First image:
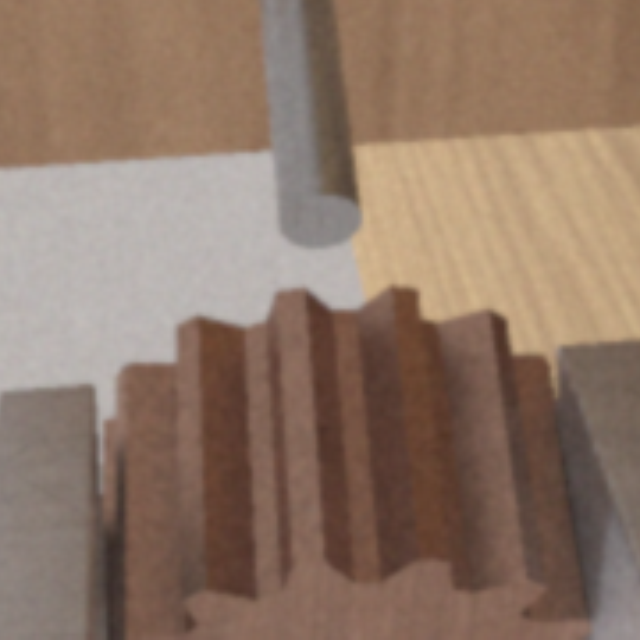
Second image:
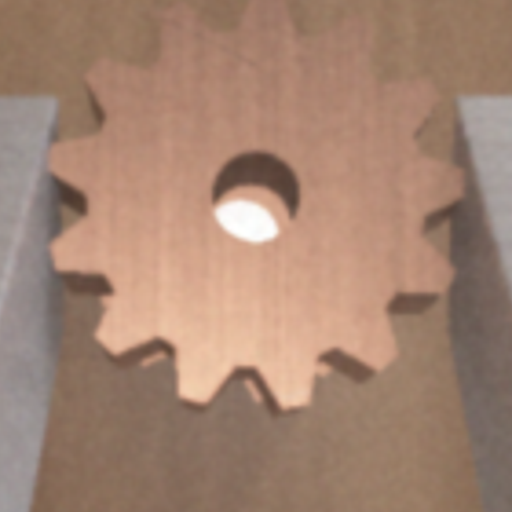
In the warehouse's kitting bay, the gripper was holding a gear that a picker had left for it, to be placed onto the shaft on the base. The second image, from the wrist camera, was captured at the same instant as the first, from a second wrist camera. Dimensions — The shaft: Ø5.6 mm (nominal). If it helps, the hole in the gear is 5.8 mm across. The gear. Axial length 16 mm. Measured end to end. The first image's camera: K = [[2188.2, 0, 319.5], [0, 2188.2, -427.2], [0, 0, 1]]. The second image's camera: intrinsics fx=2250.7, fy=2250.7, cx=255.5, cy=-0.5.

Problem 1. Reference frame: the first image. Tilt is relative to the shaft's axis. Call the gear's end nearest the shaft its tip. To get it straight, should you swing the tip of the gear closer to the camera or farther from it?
farther

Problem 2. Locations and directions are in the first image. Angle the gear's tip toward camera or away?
away

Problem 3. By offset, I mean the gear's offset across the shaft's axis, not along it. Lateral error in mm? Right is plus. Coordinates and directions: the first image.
-0.7 mm
